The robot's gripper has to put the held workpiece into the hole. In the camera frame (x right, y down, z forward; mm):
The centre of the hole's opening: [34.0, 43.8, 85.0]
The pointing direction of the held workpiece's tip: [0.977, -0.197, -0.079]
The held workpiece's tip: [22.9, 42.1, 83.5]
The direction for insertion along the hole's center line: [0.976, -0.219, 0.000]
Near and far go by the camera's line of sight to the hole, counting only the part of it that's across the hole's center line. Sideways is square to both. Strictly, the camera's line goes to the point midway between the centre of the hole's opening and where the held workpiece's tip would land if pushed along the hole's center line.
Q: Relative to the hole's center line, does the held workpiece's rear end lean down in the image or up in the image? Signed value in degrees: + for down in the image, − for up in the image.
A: -3
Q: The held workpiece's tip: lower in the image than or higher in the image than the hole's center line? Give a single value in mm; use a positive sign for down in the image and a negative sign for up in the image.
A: -2.8
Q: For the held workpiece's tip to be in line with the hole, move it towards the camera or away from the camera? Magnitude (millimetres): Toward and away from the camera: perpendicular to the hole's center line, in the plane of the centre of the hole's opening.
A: 3.4 mm away
